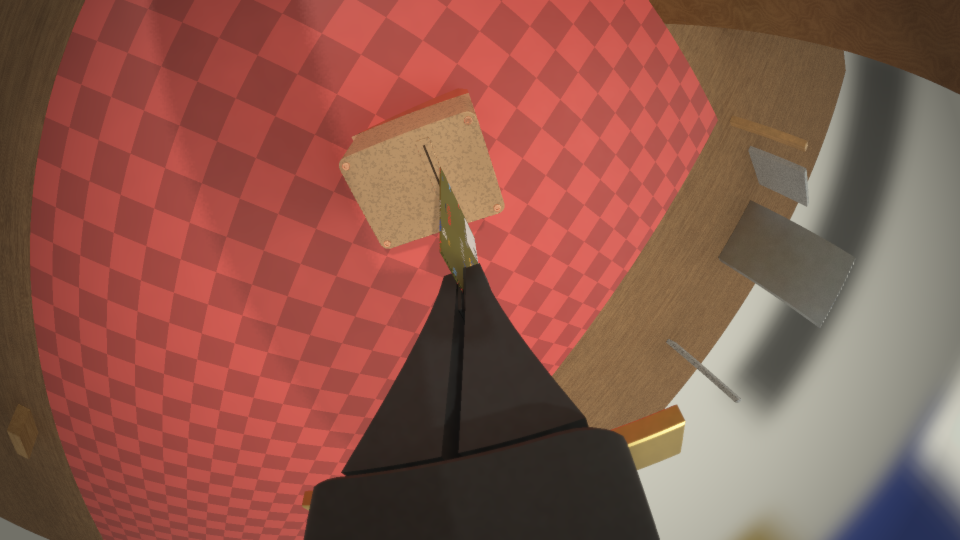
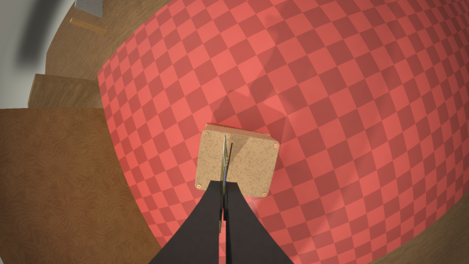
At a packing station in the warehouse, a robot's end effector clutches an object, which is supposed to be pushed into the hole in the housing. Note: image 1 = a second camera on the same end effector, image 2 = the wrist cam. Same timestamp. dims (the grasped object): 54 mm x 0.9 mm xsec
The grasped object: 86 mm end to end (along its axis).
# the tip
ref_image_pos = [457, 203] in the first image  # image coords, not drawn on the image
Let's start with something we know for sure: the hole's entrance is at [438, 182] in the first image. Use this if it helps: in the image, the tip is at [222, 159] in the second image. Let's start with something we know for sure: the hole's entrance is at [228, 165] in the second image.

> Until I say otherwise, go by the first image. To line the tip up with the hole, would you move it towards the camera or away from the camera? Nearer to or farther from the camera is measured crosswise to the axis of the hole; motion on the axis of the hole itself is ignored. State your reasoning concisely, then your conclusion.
The first image: tip at [457, 203], hole at [438, 182]
The second image: tip at [222, 159], hole at [228, 165]
Let g be the gap along the axis, d the offset away from the first image's camera, and s the offset to the right in the first image
s ≈ 11.3 mm
In the first image it looks 13.3 mm out along the axis: 0.41 g + 0.91 d - 0.05 s = 13.3
In the second image it looks -6.9 mm out along the axis: 0.32 g - 0.8 d - 0.51 s = -6.9
Solving: g = 16.2 mm, d = 7.9 mm
So: towards

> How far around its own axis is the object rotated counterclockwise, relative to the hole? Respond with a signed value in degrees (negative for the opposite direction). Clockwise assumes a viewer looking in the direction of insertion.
4

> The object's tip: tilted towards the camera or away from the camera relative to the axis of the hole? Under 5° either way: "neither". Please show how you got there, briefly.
If it were straight, the object would be seen about 28° from end-on
It's seen about 28° from end-on
Its back end leans 28 - 28 = 0°
So: neither

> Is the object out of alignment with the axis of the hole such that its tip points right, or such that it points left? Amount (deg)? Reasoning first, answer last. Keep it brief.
Tip at [457, 203]
50 mm back along its center line: [462, 250]
If it were straight, that would be at [462, 250]
The difference has a component of 0.0 px right
At about 1.98 px/mm, that's 0.0 / 1.98 = 0.0 mm
Its back end leans asin(0.0 / 50) = 0° that way
So: 0°

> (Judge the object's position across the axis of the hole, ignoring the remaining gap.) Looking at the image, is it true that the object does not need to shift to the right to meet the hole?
Yes

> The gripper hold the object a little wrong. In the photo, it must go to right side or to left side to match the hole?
Left side
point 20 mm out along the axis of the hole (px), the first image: [438, 196]
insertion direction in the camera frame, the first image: [-0.10, -0.62, 0.78]
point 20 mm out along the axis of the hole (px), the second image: [228, 171]
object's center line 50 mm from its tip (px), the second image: [222, 177]
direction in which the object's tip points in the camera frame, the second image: [-0.07, -0.14, 0.99]
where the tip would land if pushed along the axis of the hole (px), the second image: [222, 155]
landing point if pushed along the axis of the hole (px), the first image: [456, 192]

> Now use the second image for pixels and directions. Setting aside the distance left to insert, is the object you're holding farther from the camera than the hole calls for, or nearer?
Nearer
